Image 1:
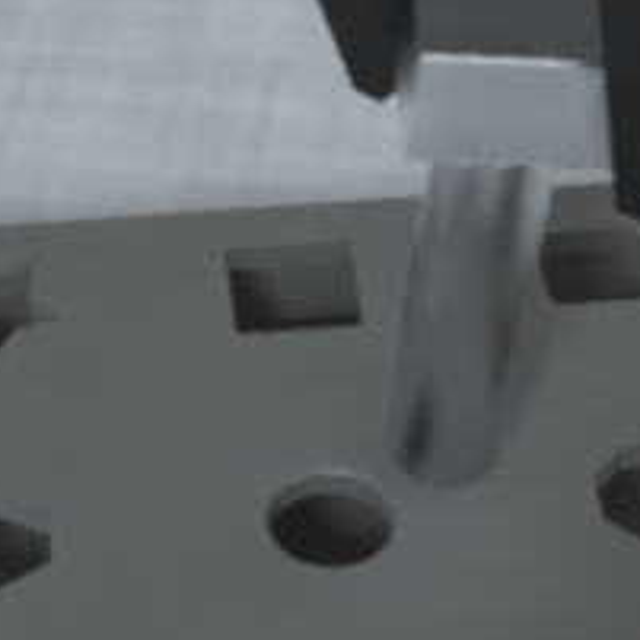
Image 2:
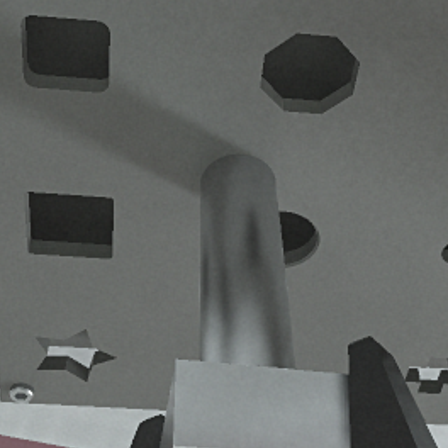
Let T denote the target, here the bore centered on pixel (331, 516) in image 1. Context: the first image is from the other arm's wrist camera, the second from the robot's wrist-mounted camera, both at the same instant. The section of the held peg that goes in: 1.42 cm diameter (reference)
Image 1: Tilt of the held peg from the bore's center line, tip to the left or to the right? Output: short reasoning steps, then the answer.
Tip at x=440, y=444
50 mm back along its center line: x=497, y=131
If it were straight, that would be at x=456, y=126
The difference has a component of 41.3 px to the right
At about 9.11 px/mm, that's 41.3 / 9.11 = 4.5 mm
Its back end leans asin(4.5 / 50) = 5° that way, so its tip points to the left
Final answer: left
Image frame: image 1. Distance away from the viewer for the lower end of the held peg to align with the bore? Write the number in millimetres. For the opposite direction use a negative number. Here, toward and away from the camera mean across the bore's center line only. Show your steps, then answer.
Image 1: tip at x=440, y=444, bore at x=331, y=516
Image 2: tip at x=238, y=184, bore at x=279, y=240
Let g be the gap along the axis, d the offset away from image 1's camera, and s the offset to the right in image 1
s ≈ 13.0 mm
In image 1 it looks 9.1 mm out along the axis: 0.68 g + 0.73 d - 0.02 s = 9.1
In image 2 it looks -10.8 mm out along the axis: 0.71 g - 0.22 d - 0.66 s = -10.8
Solving: g = 0.7 mm, d = 12.2 mm
Final answer: -12.2
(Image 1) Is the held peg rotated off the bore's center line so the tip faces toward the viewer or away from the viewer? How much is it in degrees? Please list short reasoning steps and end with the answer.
Tip at x=440, y=444
50 mm back along its center line: x=497, y=131
If it were straight, that would be at x=456, y=126
The difference has a component of 1.5 px toward the viewer
At about 5.61 px/mm, that's 1.5 / 5.61 = 0.3 mm
Its back end leans asin(0.3 / 50) = 0° that way
Final answer: 0°
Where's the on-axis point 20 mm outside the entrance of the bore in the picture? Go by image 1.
x=332, y=397
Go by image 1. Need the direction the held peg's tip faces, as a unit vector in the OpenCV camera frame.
[-0.05, 0.77, 0.63]
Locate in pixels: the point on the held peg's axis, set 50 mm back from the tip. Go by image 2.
x=249, y=396
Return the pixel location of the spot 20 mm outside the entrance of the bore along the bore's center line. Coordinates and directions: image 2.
x=283, y=319
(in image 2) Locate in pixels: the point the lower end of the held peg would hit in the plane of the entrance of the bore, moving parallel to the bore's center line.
x=238, y=182
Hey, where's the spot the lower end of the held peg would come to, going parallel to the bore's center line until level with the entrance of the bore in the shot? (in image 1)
x=440, y=449
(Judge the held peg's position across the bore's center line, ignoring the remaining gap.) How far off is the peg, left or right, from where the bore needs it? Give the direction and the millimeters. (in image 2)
7.7 mm left
